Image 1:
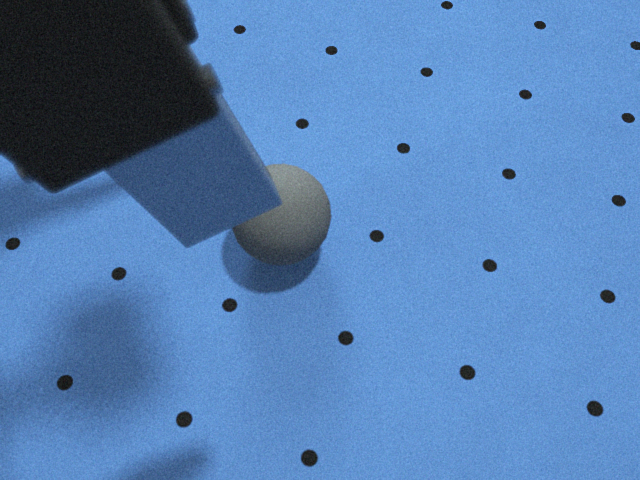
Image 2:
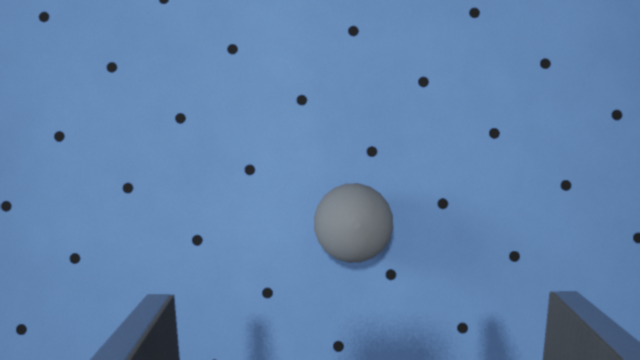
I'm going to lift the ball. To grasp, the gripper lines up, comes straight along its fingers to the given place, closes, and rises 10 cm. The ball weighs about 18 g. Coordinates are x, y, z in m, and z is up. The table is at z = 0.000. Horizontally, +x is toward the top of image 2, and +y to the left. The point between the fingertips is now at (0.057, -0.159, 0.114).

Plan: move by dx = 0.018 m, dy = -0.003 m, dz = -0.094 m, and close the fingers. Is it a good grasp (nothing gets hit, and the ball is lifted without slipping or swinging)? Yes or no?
Yes

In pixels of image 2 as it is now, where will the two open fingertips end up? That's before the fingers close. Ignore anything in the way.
(244, 240) and (462, 239)

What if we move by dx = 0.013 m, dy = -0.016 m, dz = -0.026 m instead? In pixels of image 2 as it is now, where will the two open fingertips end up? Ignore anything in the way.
(248, 274) and (557, 271)

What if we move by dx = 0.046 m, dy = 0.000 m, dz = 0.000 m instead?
(179, 171) and (542, 168)

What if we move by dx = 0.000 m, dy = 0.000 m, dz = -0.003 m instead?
(180, 329) and (540, 327)
